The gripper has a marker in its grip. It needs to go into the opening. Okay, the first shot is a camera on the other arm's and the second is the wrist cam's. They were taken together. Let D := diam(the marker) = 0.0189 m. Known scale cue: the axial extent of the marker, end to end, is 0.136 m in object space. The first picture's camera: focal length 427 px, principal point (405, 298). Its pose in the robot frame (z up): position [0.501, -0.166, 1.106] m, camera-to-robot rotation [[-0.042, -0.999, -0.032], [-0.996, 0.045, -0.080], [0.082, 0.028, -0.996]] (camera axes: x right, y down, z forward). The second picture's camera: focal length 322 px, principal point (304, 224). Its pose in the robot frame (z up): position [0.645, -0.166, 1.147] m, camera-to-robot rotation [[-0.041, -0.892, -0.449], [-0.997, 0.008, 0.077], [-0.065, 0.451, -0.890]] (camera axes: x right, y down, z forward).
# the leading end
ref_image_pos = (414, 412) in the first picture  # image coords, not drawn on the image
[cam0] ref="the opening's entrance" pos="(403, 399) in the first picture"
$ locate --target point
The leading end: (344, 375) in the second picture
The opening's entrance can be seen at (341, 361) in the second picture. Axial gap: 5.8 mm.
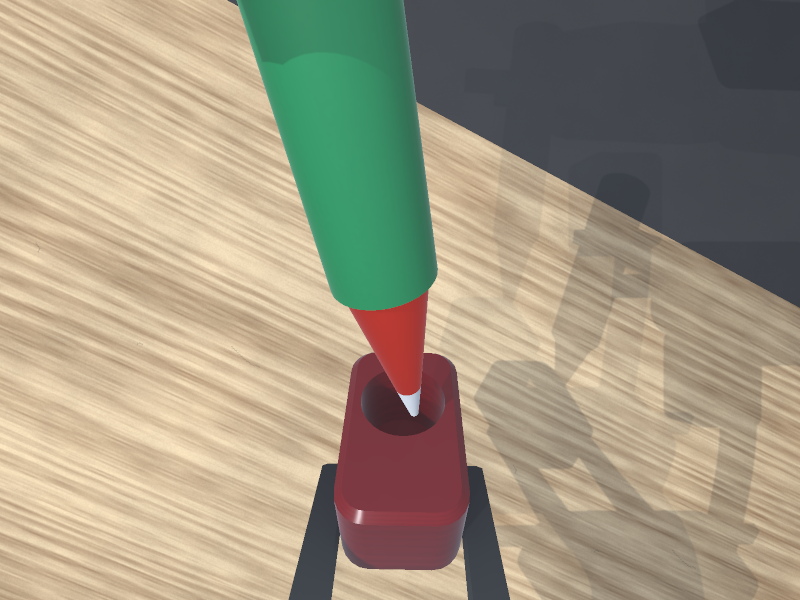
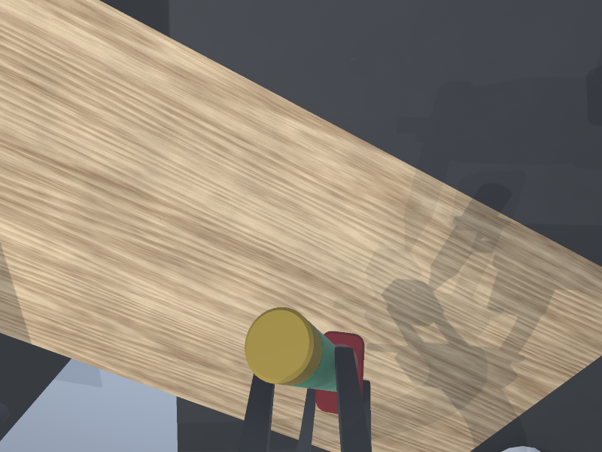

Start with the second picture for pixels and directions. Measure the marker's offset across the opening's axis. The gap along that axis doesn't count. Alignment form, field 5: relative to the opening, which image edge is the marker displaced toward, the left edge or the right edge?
Right edge
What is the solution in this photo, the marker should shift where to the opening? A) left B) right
A
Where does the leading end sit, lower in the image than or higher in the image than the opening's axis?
Lower
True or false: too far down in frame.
True
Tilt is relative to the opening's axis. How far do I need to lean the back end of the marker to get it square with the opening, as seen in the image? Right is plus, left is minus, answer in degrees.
9°
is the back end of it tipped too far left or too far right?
left
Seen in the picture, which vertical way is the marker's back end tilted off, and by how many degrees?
Up, 2°
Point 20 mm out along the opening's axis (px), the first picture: (404, 342)
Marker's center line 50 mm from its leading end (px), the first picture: (370, 215)
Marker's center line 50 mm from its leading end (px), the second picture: (331, 369)
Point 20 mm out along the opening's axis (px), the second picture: (342, 358)
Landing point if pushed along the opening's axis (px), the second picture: (344, 375)
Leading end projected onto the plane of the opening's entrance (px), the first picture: (413, 428)
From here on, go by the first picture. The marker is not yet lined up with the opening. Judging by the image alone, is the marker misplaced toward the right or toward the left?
Toward the right
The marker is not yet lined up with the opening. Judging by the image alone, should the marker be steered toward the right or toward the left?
Toward the left
